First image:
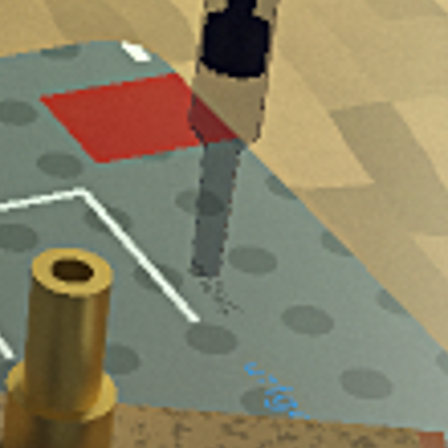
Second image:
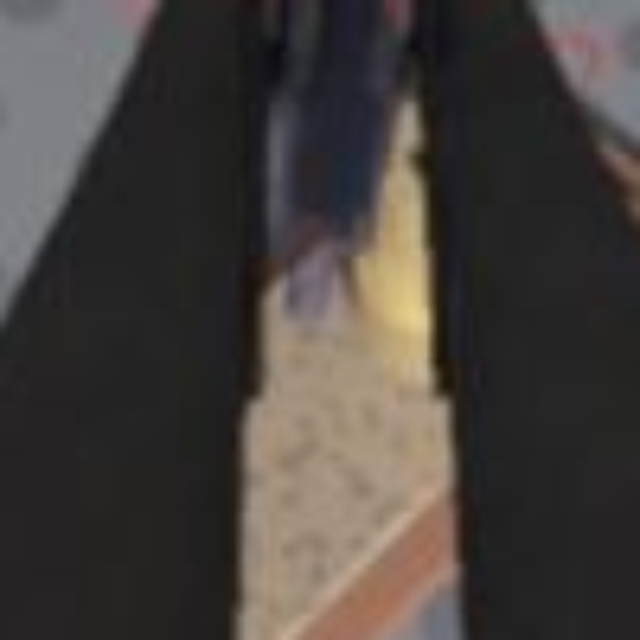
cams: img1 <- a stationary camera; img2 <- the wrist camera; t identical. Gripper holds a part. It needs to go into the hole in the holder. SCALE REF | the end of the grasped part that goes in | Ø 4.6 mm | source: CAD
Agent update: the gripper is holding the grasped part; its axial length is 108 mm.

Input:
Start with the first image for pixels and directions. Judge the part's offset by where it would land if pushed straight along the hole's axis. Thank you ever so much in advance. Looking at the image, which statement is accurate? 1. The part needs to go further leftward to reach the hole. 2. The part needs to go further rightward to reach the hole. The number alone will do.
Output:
1
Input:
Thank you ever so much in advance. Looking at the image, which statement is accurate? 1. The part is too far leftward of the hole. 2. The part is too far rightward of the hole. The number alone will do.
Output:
2
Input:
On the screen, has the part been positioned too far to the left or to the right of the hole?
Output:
It has been positioned too far to the right.
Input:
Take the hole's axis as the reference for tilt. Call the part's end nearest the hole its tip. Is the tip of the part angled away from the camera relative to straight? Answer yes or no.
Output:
no
